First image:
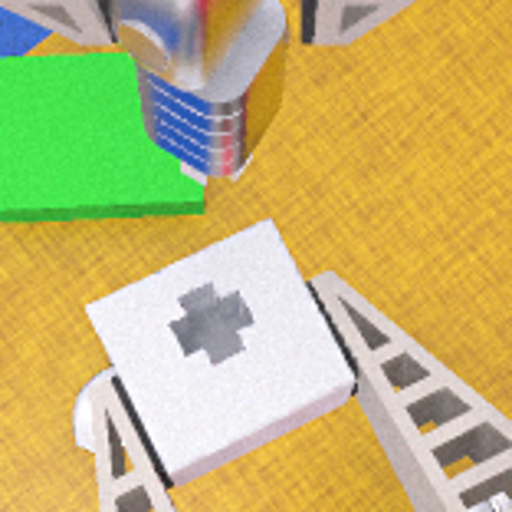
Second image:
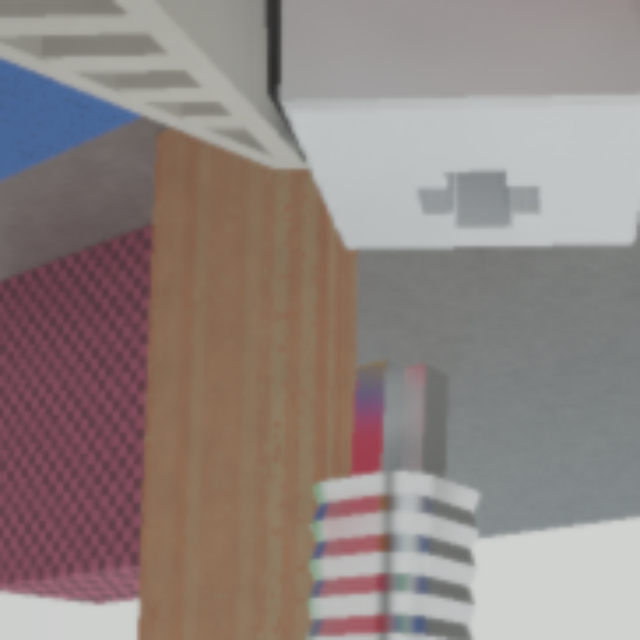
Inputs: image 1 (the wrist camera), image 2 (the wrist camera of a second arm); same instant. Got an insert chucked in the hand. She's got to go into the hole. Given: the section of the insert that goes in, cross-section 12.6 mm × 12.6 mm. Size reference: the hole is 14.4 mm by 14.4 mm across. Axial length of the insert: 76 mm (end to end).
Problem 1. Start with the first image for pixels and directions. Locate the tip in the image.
x=213, y=151
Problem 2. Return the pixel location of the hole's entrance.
x=212, y=323
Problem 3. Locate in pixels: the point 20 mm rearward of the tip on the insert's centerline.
x=212, y=98
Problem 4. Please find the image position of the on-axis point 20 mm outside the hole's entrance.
x=207, y=291
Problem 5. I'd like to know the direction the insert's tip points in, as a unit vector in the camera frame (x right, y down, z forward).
[-0.07, 0.13, 0.99]
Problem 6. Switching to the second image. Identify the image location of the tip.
x=401, y=376
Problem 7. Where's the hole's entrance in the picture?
x=479, y=201
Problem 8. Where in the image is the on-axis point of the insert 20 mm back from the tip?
x=395, y=515
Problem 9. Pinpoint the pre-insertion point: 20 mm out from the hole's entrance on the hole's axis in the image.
x=479, y=361
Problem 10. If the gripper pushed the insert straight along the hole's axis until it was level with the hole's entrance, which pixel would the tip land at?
x=402, y=281
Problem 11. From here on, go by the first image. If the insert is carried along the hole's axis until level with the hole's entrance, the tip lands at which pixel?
x=216, y=182
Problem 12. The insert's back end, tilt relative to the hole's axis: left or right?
Right
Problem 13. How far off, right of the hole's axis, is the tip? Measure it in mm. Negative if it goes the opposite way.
4
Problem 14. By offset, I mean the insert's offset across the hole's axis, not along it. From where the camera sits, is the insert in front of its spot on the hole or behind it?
behind
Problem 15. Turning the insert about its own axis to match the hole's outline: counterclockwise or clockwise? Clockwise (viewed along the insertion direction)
Clockwise
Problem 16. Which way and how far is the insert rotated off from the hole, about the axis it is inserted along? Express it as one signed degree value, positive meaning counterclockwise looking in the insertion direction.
+31.5°
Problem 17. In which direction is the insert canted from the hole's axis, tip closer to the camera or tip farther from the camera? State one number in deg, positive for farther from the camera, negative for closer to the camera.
0.6
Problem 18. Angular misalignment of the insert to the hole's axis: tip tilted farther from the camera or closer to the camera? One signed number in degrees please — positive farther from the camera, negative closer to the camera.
0.6
